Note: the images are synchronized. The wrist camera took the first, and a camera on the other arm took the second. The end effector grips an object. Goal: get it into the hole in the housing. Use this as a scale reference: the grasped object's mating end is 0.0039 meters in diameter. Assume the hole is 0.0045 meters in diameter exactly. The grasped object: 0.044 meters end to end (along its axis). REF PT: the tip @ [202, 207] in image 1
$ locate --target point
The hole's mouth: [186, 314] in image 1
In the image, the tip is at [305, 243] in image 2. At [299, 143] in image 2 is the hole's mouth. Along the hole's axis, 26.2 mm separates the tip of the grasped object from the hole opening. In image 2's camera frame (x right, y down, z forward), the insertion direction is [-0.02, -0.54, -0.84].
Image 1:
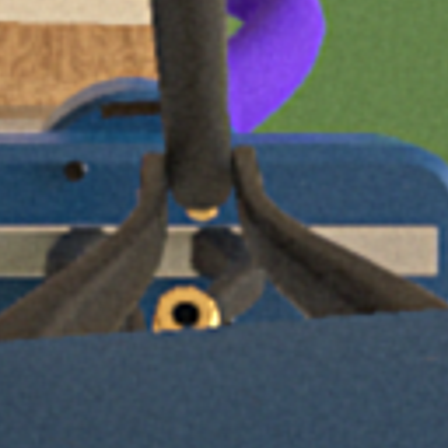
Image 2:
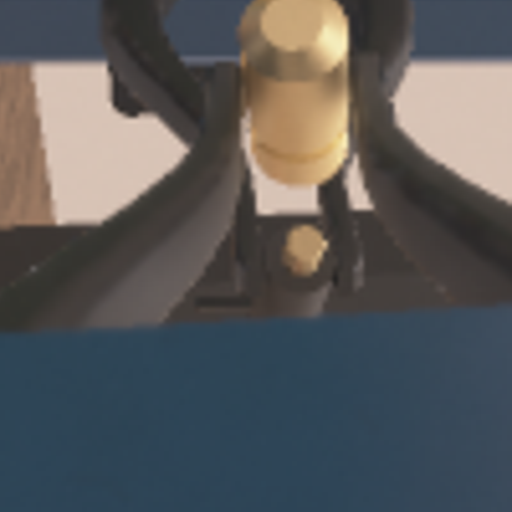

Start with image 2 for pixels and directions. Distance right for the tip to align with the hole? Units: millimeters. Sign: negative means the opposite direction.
0
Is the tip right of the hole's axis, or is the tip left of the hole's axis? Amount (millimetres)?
0 mm
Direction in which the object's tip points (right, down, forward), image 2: [0.10, -0.53, -0.84]
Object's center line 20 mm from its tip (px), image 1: [195, 106]
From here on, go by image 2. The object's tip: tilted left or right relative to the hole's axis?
Right
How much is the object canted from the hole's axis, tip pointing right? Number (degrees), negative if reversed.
7
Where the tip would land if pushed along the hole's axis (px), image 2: [300, 143]
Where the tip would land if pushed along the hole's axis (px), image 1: [186, 314]
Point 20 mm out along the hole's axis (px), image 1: [197, 235]
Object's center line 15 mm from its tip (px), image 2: [291, 288]
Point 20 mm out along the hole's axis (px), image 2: [303, 222]
